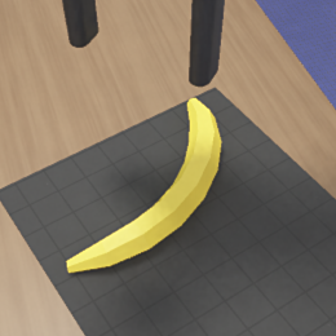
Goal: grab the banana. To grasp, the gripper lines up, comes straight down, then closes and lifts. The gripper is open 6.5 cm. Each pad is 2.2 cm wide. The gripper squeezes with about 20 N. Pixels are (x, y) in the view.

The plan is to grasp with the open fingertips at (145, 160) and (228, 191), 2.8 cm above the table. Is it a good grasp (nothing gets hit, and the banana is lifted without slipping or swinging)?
No.
